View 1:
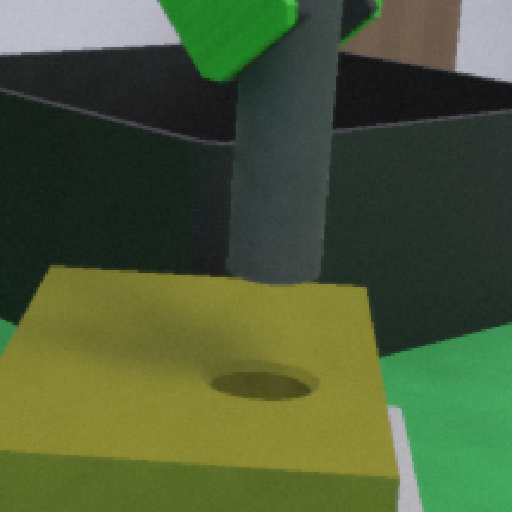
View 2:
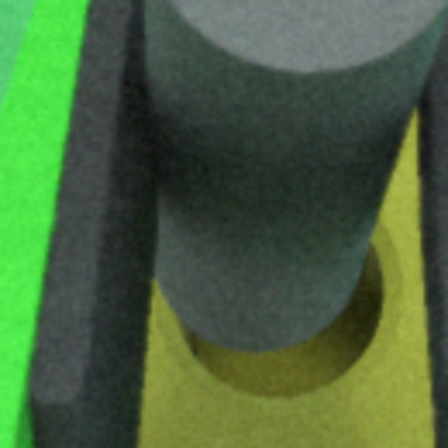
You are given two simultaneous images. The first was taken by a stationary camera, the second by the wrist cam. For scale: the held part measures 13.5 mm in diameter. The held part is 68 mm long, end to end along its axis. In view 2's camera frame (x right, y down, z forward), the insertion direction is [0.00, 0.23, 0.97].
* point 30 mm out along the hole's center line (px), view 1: (274, 180)
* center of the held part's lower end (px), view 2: (256, 248)
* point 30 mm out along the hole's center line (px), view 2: (262, 222)
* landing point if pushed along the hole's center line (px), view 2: (266, 283)
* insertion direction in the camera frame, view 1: [-0.06, 0.97, 0.22]

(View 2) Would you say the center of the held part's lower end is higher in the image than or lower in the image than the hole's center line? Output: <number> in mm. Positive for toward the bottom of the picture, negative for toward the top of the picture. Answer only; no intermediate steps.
-0.4
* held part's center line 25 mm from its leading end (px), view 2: (270, 157)

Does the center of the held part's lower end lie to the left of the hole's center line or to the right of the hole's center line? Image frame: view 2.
left
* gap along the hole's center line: 16.8 mm
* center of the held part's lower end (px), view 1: (274, 269)
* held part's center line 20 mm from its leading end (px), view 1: (283, 136)
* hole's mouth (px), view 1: (260, 379)
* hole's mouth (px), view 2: (278, 289)
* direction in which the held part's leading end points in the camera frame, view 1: [-0.06, 0.95, 0.31]

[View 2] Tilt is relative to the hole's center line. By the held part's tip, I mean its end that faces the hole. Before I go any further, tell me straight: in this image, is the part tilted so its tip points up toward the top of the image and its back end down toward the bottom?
No

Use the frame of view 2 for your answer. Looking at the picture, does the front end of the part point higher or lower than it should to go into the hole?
lower
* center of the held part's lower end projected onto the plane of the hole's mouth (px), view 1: (266, 379)

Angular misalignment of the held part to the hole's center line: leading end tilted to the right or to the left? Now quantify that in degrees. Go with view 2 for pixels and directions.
4° left

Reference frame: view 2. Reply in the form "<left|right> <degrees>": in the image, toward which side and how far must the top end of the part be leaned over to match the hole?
left 4
